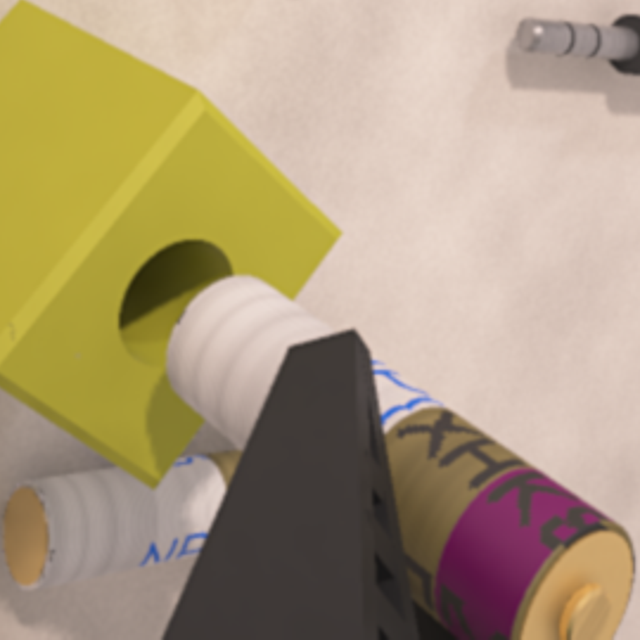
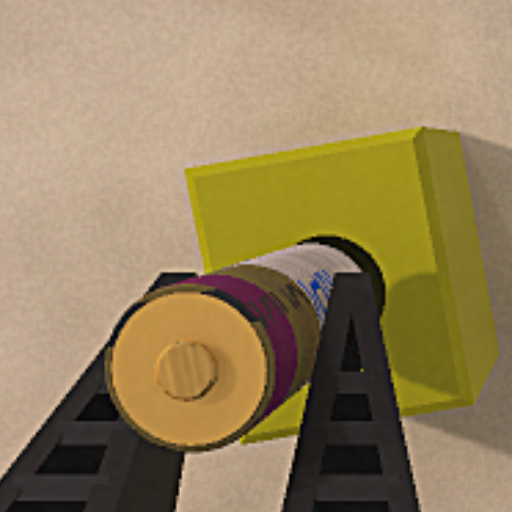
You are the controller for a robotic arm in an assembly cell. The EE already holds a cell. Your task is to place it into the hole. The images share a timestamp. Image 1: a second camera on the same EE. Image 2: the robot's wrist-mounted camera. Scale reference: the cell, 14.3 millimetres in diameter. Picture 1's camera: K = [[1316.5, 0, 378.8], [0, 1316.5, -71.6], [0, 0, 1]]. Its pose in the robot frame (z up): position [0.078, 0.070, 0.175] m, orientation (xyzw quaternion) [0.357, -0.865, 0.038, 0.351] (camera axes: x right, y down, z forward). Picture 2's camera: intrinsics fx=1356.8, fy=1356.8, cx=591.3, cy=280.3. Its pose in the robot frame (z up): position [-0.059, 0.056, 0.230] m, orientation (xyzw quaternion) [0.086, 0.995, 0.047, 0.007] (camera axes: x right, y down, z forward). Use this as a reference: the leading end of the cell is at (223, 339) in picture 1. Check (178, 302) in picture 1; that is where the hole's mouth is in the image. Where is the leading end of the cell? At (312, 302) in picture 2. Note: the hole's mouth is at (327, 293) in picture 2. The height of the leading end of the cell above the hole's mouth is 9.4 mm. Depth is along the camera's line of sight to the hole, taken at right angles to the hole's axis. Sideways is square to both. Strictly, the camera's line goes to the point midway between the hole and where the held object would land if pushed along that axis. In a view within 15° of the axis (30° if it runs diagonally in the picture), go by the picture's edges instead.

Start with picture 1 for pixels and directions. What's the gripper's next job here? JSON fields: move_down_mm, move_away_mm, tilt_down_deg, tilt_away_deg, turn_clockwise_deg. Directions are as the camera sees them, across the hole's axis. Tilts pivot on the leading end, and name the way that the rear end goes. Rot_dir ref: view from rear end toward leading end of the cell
{"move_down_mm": -0.1, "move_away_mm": 0.0, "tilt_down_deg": 0, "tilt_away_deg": 0, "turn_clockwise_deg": 0}

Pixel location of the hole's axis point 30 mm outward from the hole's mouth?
(344, 429)

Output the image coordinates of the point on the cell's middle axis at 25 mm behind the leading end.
(373, 454)

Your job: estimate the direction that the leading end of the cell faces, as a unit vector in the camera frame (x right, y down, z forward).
[-0.64, -0.19, 0.75]

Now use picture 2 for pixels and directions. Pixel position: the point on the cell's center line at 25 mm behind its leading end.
(261, 330)

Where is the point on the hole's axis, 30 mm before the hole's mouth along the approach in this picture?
(270, 323)

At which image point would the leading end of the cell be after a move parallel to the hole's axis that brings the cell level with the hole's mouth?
(327, 294)

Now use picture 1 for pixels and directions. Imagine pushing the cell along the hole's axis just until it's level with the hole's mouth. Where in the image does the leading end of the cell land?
(177, 303)

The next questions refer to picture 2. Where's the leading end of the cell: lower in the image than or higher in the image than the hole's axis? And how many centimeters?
0.01 cm lower
